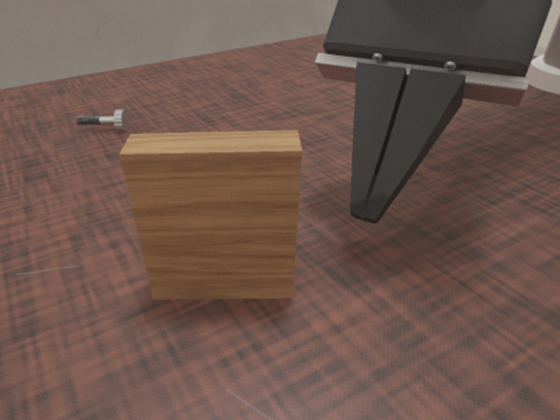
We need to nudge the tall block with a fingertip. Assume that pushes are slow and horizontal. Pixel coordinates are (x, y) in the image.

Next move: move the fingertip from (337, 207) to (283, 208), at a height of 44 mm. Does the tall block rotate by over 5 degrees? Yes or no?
No
